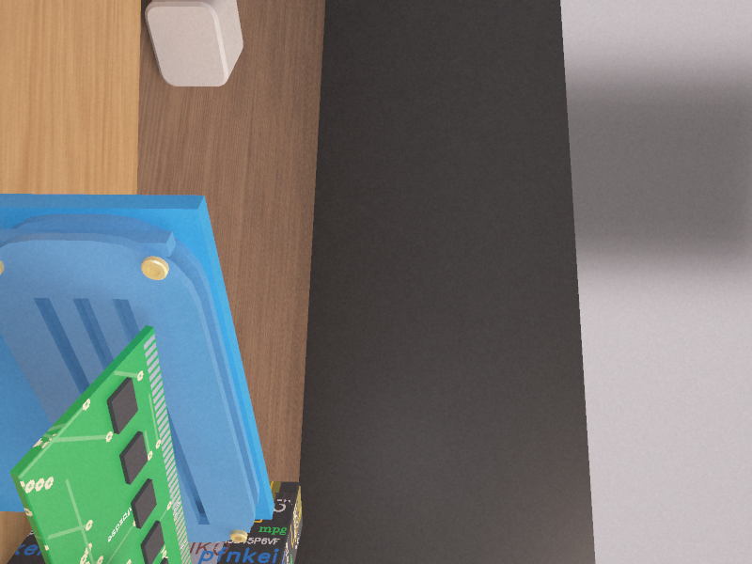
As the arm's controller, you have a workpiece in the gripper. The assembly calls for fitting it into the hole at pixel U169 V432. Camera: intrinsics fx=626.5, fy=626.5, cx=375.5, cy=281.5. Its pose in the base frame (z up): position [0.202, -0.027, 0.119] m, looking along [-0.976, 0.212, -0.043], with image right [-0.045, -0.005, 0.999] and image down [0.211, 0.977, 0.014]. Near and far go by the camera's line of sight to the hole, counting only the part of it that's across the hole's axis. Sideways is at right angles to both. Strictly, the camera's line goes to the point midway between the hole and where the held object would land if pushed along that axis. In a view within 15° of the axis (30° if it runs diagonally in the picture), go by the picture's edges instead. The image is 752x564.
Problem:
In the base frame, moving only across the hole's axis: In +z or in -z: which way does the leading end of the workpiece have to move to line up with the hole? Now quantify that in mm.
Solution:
-z, 2.1 mm
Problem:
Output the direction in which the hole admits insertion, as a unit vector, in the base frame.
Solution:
[-0.88, -0.47, 0.00]
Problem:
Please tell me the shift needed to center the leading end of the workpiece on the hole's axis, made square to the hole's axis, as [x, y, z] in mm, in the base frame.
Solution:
[1.5, -2.8, -2.1]
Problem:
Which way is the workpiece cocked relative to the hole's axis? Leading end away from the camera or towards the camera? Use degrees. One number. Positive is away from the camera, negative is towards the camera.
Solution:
1.5
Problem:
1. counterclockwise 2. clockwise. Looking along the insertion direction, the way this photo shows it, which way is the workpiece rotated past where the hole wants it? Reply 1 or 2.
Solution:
2
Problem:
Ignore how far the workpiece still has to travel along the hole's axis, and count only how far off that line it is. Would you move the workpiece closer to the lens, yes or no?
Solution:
Yes
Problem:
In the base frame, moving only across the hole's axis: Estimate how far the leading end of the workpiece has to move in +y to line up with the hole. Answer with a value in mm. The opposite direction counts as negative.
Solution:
-2.8
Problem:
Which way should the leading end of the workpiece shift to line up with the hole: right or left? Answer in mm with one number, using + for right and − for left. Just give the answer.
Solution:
-3.2
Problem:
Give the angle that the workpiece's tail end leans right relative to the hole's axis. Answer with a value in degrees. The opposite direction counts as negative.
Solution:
-13.8
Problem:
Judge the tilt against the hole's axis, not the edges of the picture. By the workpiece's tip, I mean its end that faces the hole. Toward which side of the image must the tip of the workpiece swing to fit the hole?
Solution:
Left
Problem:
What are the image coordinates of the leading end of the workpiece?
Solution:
(173, 465)
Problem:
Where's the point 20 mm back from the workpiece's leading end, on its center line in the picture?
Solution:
(121, 543)
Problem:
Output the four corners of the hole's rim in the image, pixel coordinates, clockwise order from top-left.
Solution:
(112, 300), (128, 301), (209, 523), (198, 523)
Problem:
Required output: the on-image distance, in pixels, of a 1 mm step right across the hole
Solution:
4.5
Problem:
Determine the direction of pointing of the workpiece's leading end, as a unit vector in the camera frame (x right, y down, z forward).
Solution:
[0.25, -0.53, 0.81]
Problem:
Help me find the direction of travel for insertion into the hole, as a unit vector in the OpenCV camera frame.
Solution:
[0.04, -0.64, 0.76]
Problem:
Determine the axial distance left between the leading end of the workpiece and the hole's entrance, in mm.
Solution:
6.7 mm
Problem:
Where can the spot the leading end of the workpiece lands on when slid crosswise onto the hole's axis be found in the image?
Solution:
(160, 457)
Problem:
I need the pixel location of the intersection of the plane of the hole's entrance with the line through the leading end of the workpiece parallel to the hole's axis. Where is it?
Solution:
(181, 440)
